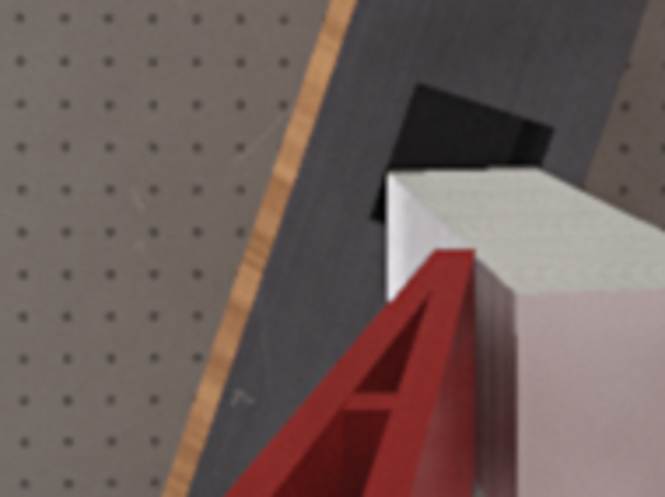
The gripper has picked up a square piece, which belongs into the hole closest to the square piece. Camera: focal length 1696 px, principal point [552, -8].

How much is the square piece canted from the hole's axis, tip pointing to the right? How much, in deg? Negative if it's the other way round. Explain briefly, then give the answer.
Tip at [463, 246]
50 mm back along its center line: [559, 336]
If it were straight, that would be at [478, 402]
The difference has a component of 81.6 px to the right
At about 13.27 px/mm, that's 81.6 / 13.27 = 6.1 mm
Its tail end leans asin(6.1 / 50) = 7° that way, so its tip points to the left
So: -7
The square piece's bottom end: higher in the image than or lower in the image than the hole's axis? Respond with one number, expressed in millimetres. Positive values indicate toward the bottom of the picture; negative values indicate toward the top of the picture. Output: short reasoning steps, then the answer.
Tip at [463, 246], hole at [462, 173]
Gap along the axis ≈ 28.4 mm
Pushed straight in, it lands at [457, 191]
Its miss has a component of 17.2 px toward the bottom of the picture
Scale that way ≈ 8.15 px/mm
Offset = 17.2 / 8.15 = 2.1 mm
So: 2.1
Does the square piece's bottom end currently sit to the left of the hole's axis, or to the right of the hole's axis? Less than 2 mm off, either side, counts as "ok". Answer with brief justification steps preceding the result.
Tip at [463, 246], hole at [462, 173]
Gap along the axis ≈ 28.4 mm
Pushed straight in, it lands at [457, 191]
Its miss has a component of 4.5 px to the left
Scale that way ≈ 8.28 px/mm
Offset = 4.5 / 8.28 = 0.5 mm
So: ok
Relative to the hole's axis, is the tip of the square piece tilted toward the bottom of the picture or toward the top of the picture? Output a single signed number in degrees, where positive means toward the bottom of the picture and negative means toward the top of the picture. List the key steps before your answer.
Tip at [463, 246]
50 mm back along its center line: [559, 336]
If it were straight, that would be at [478, 402]
The difference has a component of 61.3 px toward the top of the picture
At about 12.98 px/mm, that's 61.3 / 12.98 = 4.7 mm
Its tail end leans asin(4.7 / 50) = 5° that way, so its tip points toward the bottom of the picture
So: 5
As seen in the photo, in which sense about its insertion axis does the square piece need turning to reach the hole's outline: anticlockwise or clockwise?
clockwise
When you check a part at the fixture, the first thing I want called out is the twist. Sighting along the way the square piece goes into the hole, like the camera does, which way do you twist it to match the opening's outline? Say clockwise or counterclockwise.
clockwise
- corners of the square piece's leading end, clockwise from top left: [387, 173], [535, 169], [537, 317], [389, 324]
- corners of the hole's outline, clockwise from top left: [416, 81], [555, 127], [507, 264], [368, 219]
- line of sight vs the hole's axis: 11°
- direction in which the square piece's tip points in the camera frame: [-0.20, 0.01, 0.98]
